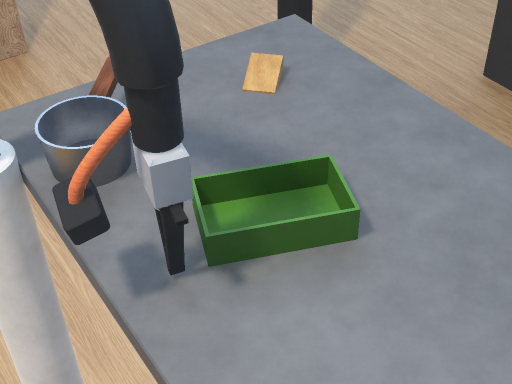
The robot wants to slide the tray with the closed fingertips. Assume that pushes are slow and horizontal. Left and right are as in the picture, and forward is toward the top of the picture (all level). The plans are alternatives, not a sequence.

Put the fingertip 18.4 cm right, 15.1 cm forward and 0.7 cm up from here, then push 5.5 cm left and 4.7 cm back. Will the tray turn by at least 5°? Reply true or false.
false

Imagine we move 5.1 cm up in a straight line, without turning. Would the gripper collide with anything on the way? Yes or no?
No

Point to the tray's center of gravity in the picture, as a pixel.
[272, 212]

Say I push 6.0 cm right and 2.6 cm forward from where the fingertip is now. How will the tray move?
It slides, and turns counterclockwise by about 10° (seen from above).

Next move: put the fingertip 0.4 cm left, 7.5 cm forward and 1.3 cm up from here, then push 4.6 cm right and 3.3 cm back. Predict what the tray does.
It slides, and turns counterclockwise by about 15° (seen from above).

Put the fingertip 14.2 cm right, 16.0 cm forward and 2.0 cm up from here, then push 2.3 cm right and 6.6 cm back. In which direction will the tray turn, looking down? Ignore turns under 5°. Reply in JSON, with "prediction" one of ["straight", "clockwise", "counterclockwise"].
{"prediction": "clockwise"}

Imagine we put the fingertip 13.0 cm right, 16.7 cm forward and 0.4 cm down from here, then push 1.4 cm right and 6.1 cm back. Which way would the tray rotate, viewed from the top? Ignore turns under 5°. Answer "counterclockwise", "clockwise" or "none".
clockwise

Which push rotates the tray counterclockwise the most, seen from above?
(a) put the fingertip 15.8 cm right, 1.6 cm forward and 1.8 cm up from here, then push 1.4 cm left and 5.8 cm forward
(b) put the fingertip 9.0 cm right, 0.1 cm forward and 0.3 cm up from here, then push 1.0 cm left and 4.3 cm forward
(a)

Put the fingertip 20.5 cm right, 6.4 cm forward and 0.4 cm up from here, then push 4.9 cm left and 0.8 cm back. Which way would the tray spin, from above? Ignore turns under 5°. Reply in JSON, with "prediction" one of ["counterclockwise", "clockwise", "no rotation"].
{"prediction": "clockwise"}
